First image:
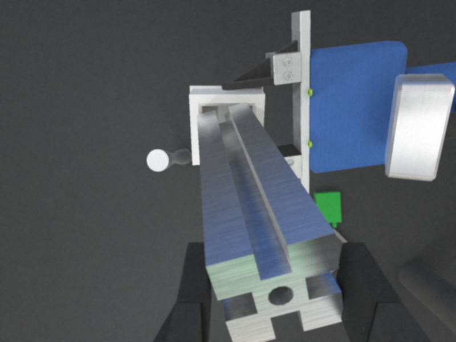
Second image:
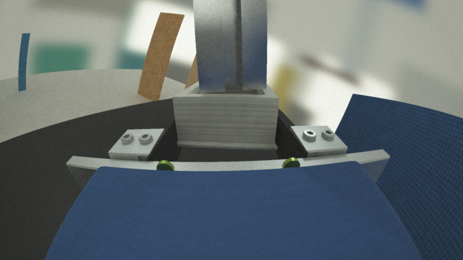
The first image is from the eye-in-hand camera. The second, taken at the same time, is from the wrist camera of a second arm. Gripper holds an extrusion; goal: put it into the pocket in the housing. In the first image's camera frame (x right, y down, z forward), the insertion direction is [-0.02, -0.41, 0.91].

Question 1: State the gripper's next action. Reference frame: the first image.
Swing the extrusion's tail end 5 deg to the left, pivoting on its tip. Turn it 14 deg clockwise, as seen from its tail end. Then push it straight in.

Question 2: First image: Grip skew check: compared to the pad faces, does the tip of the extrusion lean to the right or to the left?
left

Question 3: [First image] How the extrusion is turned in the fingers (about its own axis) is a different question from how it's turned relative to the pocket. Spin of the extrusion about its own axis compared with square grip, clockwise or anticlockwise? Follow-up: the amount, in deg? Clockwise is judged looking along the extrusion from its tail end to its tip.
14 deg anticlockwise
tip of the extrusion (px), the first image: [227, 132]
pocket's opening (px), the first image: [227, 131]
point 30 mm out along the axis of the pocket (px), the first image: [228, 147]
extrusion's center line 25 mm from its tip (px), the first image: [232, 146]
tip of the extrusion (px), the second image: [229, 83]
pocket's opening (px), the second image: [228, 86]
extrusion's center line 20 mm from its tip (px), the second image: [227, 44]
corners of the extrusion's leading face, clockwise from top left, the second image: [200, 79], [249, 76], [266, 88], [199, 93]
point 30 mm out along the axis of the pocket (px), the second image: [228, 29]
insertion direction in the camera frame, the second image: [0.00, 0.91, 0.42]
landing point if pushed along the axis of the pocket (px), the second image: [229, 86]
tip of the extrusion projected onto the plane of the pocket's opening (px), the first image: [227, 131]
